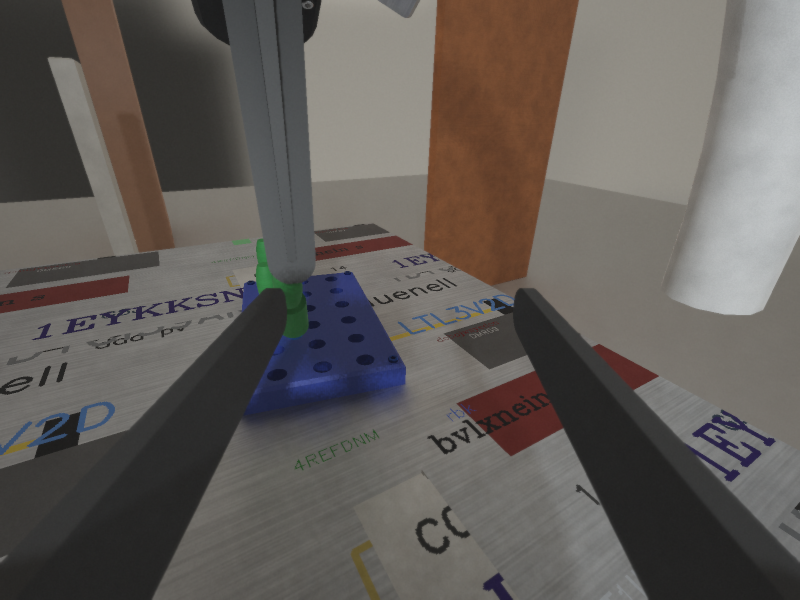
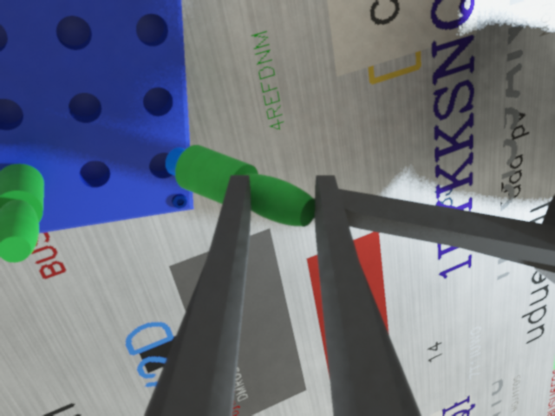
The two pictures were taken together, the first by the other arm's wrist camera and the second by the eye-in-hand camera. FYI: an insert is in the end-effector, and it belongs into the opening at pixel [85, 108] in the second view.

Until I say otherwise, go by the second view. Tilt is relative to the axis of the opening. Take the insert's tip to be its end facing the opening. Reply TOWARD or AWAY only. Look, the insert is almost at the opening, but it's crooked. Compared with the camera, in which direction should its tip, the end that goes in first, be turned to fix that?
AWAY
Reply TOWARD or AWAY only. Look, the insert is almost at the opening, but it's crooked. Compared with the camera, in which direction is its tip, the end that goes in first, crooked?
TOWARD
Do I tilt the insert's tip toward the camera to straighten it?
No.
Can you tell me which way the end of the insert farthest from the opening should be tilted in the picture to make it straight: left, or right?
Left
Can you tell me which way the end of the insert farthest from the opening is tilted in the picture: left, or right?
Right
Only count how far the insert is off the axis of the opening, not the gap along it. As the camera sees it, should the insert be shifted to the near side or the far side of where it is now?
the near side
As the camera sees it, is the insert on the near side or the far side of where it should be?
the far side
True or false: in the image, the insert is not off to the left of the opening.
True
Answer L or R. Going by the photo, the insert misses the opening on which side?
R
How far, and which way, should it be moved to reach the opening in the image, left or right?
19.1 mm left
